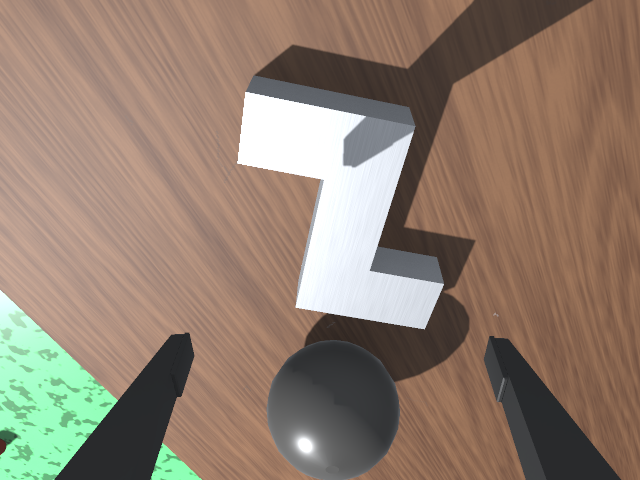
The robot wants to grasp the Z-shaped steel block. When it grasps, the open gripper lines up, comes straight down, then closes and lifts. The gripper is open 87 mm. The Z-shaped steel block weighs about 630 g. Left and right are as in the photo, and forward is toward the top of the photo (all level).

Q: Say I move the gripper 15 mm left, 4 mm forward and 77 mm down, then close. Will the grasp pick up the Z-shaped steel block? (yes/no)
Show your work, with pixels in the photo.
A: Open fingertips: (199, 203) and (407, 204)
Their height above the table: 4 mm
Way in: clear.
The fingers overlap it by 15 mm from their tips.
Width at the pads: 27 mm
Once gripped, the pads press on it head-on.
Weight: about 630 g
Center of mass: (347, 215), 2 mm horizontally from the middle of where it's gripped
The pads can hold that.
Answer: yes
